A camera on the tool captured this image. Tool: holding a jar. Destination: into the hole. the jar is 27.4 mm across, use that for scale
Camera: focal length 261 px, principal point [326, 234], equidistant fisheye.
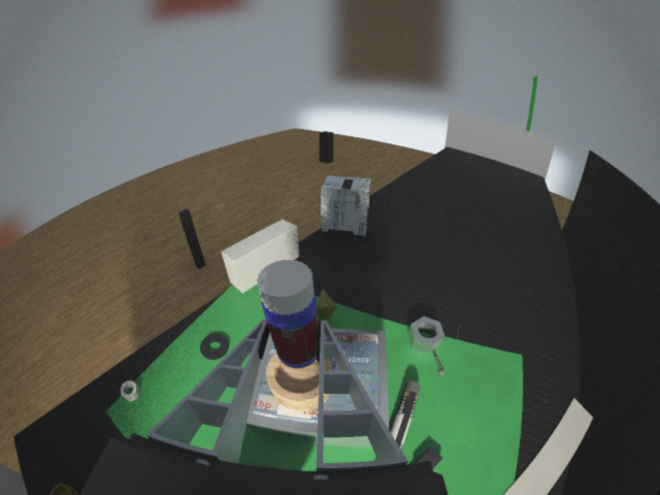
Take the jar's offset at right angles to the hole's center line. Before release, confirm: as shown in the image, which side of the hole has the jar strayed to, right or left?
Right
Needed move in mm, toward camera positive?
-6.9 mm
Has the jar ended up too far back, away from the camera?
No
